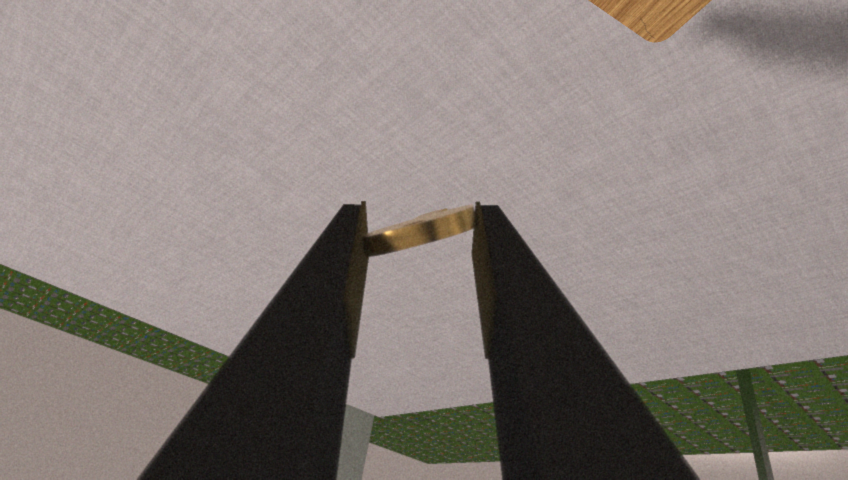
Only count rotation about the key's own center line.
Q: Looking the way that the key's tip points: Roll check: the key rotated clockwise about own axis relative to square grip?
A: No
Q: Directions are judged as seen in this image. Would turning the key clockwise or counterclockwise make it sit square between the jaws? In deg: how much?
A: Clockwise, 16°
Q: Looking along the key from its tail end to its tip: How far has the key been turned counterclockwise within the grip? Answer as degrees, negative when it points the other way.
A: 16
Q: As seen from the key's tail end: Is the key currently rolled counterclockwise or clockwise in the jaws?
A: Counterclockwise
